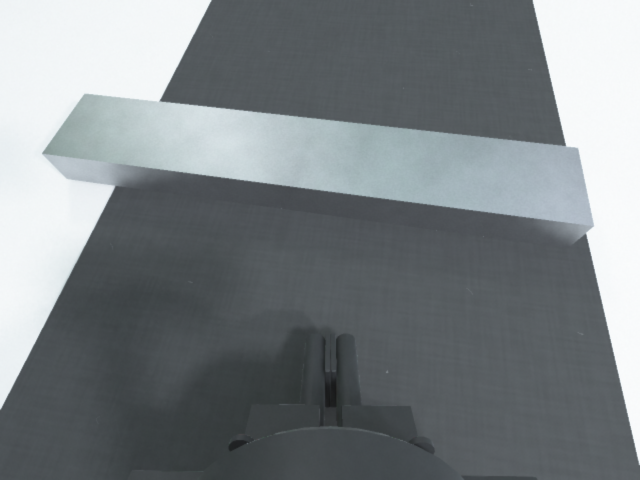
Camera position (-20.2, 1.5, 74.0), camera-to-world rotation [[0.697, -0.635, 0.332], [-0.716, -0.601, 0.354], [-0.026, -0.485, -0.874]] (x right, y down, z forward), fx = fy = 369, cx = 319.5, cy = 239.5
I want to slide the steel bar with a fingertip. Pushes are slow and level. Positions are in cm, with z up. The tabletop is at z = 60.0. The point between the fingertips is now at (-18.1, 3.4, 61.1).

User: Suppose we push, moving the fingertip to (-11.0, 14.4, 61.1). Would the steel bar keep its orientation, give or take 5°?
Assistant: No.

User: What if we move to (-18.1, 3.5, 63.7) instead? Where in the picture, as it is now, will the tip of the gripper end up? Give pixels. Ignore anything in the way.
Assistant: (328, 328)

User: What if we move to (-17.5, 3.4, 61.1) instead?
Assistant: (343, 338)

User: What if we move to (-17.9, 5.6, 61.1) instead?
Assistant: (290, 304)
